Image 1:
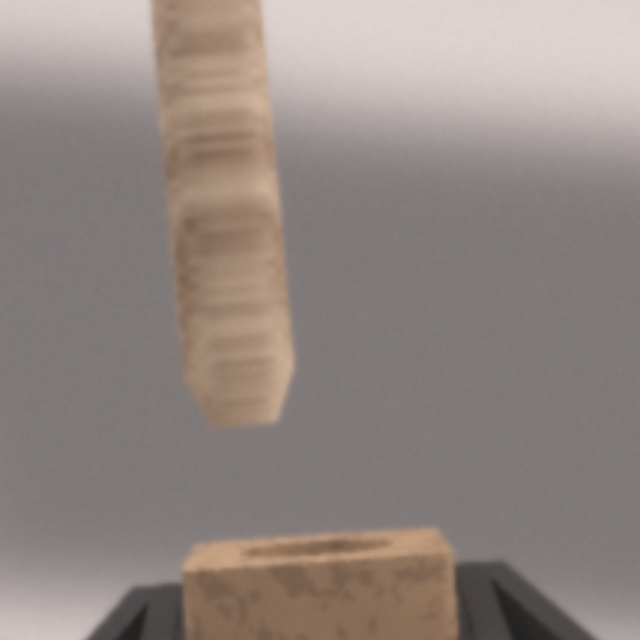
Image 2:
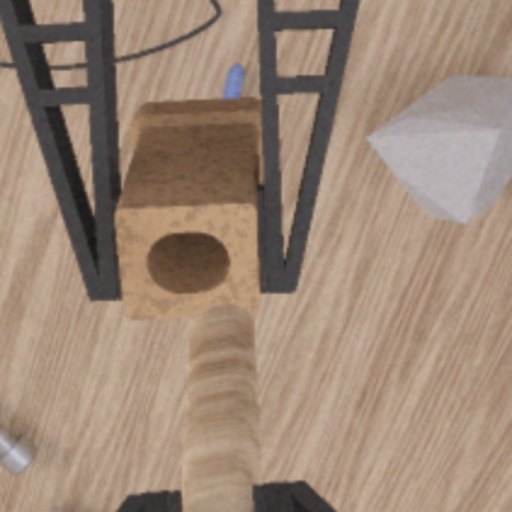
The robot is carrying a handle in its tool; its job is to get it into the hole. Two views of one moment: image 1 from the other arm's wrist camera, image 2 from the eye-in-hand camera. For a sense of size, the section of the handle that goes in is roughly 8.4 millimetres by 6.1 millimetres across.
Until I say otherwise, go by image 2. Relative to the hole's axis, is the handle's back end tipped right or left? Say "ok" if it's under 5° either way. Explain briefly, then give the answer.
Leading end at [223, 316]
30 mm back along its center line: [222, 427]
If it were straight, that would be at [215, 434]
The difference has a component of 5.9 px right
At about 9.02 px/mm, that's 5.9 / 9.02 = 0.7 mm
Its back end leans asin(0.7 / 30) = 1° that way, so its leading end points left
So: ok
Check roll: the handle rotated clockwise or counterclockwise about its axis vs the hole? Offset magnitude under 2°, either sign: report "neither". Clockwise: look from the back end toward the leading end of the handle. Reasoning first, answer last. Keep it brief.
Across its leading end, its midline runs from [204, 320] to [242, 313]
Matched to the hole, that would run from [204, 317] to [242, 315]
So it's rolled about 9° counterclockwise
So: Counterclockwise
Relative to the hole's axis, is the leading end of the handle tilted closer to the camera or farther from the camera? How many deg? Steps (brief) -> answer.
Leading end at [223, 316]
30 mm back along its center line: [222, 427]
If it were straight, that would be at [215, 434]
The difference has a component of 7.7 px closer to the camera
At about 7.76 px/mm, that's 7.7 / 7.76 = 1.0 mm
Its back end leans asin(1.0 / 30) = 2° that way, so its leading end points farther from the camera
So: Farther, 2°
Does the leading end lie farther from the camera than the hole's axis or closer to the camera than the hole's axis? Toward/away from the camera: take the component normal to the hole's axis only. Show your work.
Image 2: leading end at [223, 316], hole at [188, 263]
Image 1: leading end at [243, 423], hole at [316, 548]
Let g be the gap along the axis, d the offset away from image 2's camera, and s the offset to the right in image 2
s ≈ 5.4 mm
In image 2 it looks 6.3 mm out along the axis: 0.4 g + 0.91 d - 0.03 s = 6.3
In image 1 it looks 9.7 mm out along the axis: 0.99 g + 0.11 d + 0.02 s = 9.7
Solving: g = 9.4 mm, d = 3.0 mm
So: Farther
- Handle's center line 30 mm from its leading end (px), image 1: [208, 28]
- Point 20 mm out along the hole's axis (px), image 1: [298, 274]
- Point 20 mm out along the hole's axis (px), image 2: [179, 328]
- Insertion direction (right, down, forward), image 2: [-0.04, -0.50, 0.87]
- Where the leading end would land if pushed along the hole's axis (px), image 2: [225, 287]
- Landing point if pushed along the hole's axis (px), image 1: [252, 546]
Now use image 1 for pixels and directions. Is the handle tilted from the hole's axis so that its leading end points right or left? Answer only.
Right
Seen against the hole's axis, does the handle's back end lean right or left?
Left
